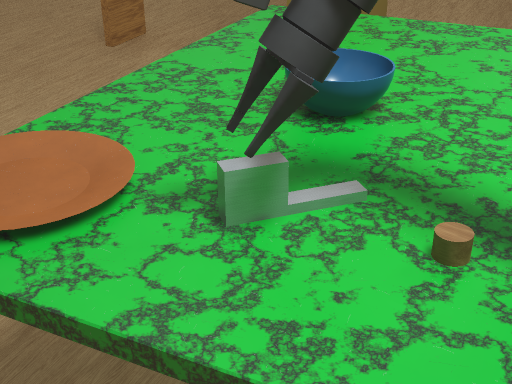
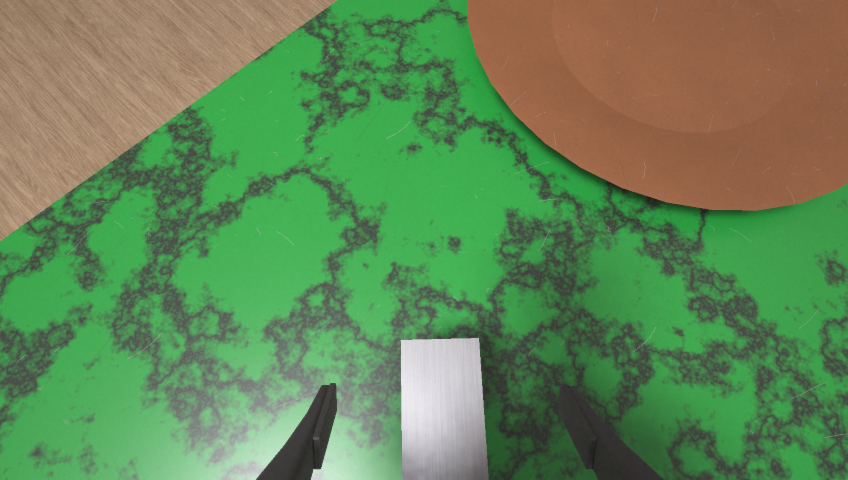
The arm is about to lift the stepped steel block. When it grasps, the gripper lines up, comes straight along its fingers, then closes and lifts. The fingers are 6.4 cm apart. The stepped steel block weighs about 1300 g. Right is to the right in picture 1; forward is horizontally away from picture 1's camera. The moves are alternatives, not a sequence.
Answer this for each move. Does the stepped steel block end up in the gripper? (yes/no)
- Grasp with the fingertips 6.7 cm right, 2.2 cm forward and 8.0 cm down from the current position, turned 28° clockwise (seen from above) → no
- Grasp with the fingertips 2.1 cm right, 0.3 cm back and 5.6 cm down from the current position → yes
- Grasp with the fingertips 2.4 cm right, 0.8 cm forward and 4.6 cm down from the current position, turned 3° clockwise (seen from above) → yes
